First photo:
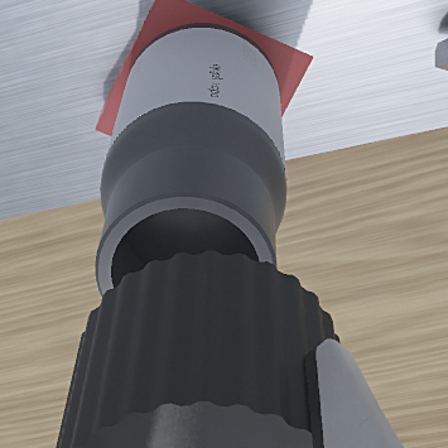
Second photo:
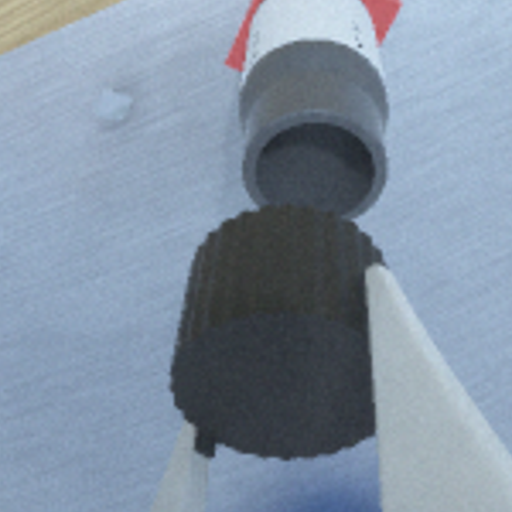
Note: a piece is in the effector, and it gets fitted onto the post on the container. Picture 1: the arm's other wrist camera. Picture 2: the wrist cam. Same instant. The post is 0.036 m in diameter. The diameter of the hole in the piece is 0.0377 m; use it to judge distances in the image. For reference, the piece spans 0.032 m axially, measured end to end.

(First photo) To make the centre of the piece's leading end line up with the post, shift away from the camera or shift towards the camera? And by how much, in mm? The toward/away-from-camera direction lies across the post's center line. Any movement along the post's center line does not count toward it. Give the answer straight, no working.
7 mm away

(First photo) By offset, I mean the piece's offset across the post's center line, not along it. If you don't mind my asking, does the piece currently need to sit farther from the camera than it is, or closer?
farther
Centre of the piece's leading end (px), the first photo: (210, 362)
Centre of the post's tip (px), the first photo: (185, 274)
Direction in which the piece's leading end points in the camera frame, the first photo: [0.00, -0.34, 0.94]
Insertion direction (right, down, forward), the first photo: [0.00, -0.32, 0.95]
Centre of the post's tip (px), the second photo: (315, 174)
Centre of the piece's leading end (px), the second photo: (288, 283)
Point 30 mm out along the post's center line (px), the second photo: (316, 252)
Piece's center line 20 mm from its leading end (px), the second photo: (286, 349)
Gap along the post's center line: 33 mm
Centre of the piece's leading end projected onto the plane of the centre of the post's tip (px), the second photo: (291, 195)
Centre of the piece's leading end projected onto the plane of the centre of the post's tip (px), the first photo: (215, 246)

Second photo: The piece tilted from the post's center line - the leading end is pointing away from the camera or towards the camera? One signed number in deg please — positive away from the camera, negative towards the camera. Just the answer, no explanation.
1.2

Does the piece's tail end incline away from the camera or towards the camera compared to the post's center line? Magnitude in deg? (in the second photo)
1.2 degrees towards
